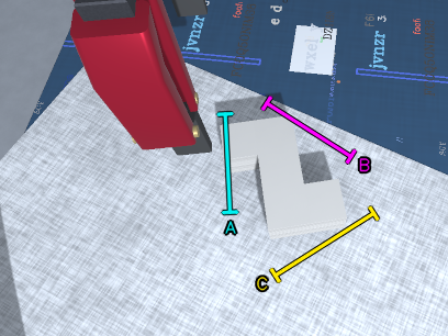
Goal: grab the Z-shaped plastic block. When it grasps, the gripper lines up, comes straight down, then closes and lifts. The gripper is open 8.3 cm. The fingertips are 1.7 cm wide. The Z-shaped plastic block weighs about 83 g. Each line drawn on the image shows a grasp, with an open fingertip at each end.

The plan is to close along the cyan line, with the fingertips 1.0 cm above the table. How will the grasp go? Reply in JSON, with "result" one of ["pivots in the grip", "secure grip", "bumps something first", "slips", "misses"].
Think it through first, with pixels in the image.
Open fingertips: (225, 114) and (230, 212)
Way in: clear.
The fingers overlap it by 1.4 cm from their tips.
Width at the pads: 2.9 cm
Once gripped, the pads press on it head-on.
Weight: about 83 g
Center of mass: (281, 175), 4.6 cm horizontally from the middle of where it's gripped
The pads can hold that.
Answer: {"result": "secure grip"}
